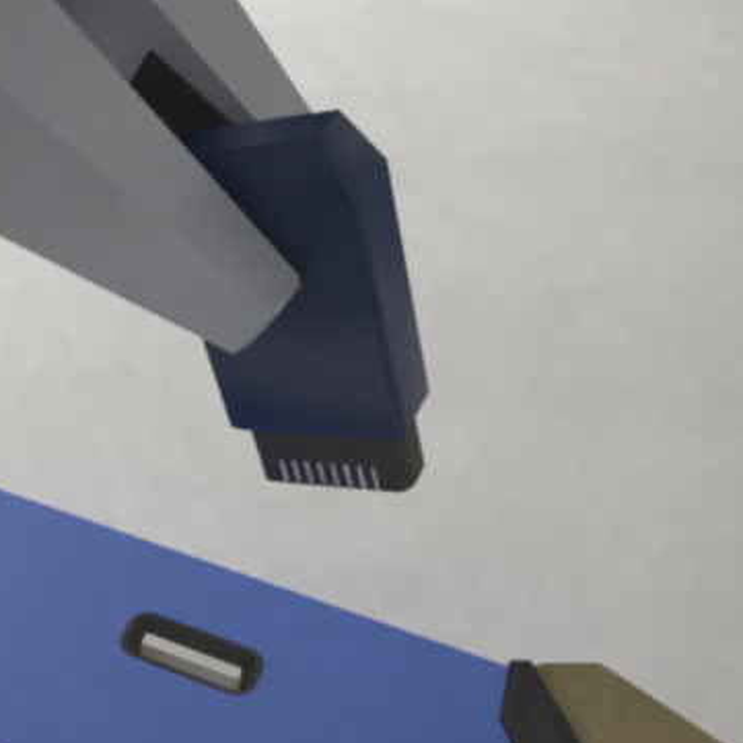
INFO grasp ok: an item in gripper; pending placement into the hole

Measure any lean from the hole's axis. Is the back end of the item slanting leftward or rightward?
It slants leftward.
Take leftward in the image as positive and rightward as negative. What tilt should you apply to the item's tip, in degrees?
20°
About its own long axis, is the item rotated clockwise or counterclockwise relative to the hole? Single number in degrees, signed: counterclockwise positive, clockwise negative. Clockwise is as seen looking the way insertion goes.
-5
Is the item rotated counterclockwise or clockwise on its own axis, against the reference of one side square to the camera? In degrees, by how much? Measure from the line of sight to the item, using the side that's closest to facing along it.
30° clockwise
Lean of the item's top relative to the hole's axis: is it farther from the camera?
yes
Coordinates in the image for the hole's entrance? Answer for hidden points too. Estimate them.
[191, 652]
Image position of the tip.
[342, 471]
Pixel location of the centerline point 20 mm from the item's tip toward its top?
[308, 336]
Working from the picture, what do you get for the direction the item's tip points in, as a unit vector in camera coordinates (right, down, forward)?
[0.31, 0.75, 0.58]
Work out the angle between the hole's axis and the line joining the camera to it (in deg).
36
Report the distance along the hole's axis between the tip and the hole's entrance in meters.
0.0417 m
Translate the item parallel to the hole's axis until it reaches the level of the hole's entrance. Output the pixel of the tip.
[302, 661]
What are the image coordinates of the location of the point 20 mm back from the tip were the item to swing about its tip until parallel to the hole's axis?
[369, 344]
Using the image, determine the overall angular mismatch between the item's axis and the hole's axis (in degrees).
21
